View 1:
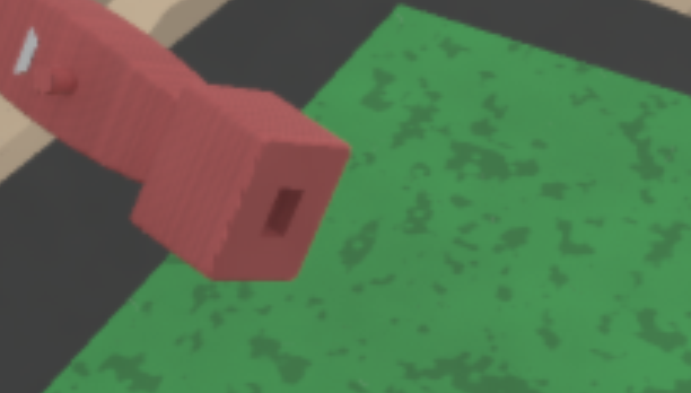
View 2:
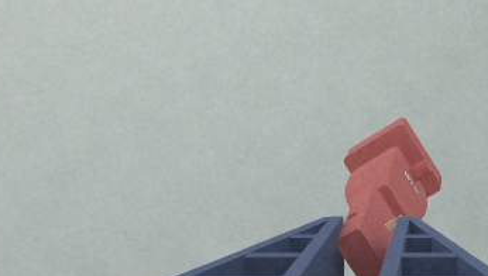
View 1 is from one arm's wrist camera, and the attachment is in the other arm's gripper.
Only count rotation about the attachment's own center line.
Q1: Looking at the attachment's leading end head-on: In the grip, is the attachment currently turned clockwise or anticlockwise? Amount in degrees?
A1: 32 deg clockwise

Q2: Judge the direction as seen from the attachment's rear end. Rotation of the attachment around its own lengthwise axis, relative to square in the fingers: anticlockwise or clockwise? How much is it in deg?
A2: 32 deg anticlockwise

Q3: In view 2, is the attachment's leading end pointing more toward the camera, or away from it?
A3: away

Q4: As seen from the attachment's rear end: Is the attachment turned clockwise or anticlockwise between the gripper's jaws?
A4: anticlockwise
